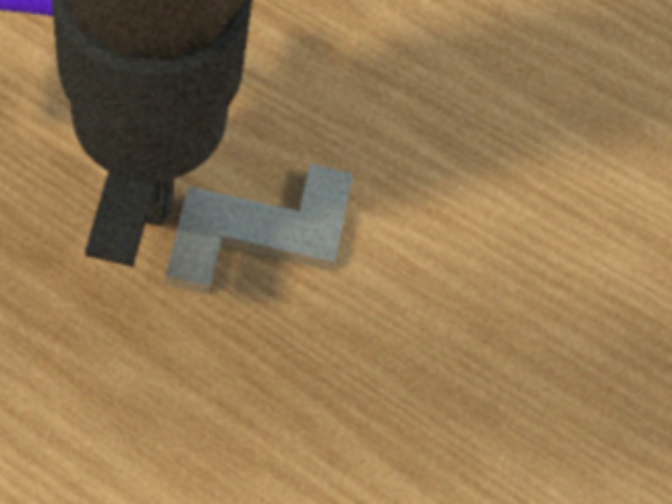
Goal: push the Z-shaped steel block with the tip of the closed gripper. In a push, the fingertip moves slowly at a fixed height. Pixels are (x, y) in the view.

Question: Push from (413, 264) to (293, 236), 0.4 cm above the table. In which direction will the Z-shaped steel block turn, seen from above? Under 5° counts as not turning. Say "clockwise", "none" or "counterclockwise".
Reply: none
